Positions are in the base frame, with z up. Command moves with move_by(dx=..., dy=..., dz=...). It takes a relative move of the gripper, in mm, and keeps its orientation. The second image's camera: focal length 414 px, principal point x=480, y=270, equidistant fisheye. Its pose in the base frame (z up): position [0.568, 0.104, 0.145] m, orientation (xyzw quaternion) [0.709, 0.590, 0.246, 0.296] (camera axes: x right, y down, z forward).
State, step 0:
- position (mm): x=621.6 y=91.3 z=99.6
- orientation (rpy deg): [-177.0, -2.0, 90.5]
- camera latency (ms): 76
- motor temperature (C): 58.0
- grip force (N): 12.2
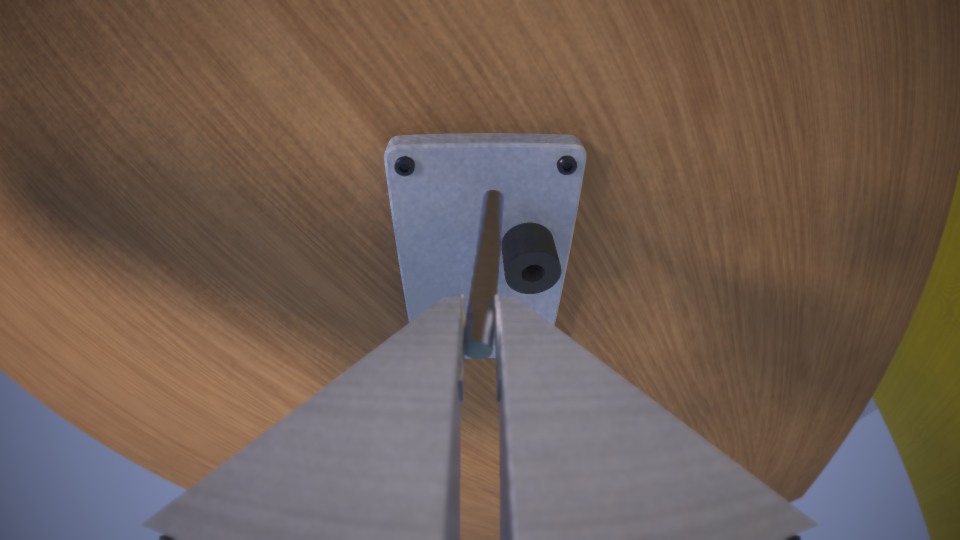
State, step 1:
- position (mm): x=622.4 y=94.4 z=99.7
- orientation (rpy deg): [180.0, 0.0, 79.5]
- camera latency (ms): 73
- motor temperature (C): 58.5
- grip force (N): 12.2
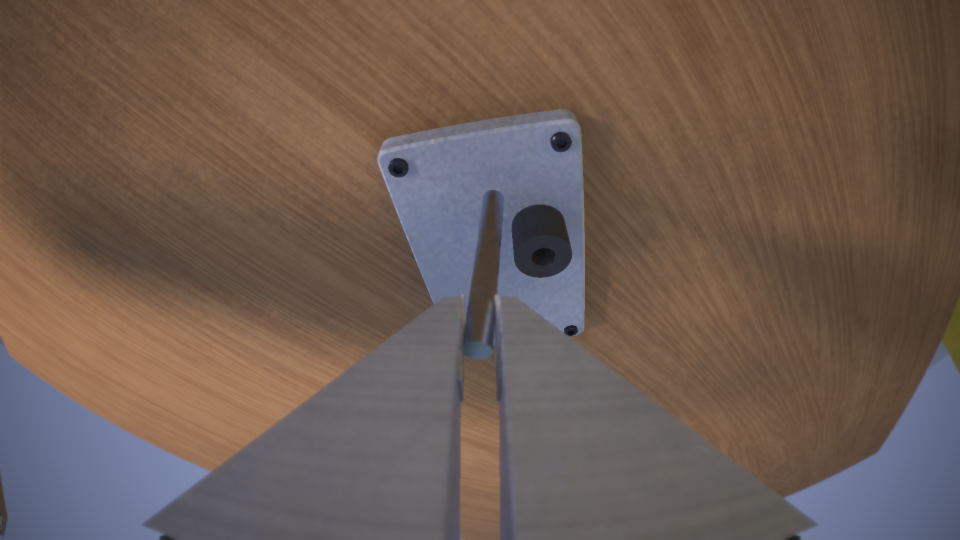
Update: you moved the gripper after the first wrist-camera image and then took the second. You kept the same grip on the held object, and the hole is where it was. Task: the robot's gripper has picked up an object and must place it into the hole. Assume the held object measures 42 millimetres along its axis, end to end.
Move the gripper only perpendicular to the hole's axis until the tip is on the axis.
move_by(dx=22.5, dy=9.8, dz=0.0)
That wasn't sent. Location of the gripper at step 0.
x=621.6 y=91.3 z=99.6
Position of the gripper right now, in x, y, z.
x=622.4 y=94.4 z=99.7
